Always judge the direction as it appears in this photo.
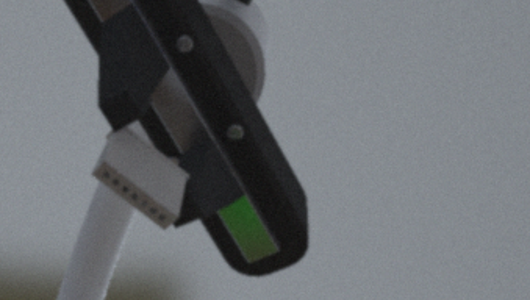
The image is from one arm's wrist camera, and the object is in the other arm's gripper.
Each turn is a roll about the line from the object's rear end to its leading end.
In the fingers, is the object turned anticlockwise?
yes

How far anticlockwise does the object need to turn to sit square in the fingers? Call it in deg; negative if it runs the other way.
-19
